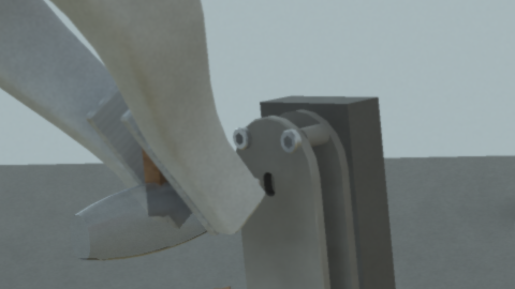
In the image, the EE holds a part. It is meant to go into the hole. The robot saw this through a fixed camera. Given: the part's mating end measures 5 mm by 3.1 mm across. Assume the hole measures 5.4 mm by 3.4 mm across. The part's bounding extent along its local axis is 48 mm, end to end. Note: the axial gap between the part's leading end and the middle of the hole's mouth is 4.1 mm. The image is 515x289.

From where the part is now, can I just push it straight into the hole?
Yes. It's lined up and straight, so push it straight in.
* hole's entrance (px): (269, 184)
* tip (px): (256, 188)
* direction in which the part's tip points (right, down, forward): [0.69, -0.09, 0.72]
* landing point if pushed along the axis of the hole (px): (269, 184)
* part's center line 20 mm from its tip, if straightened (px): (190, 207)
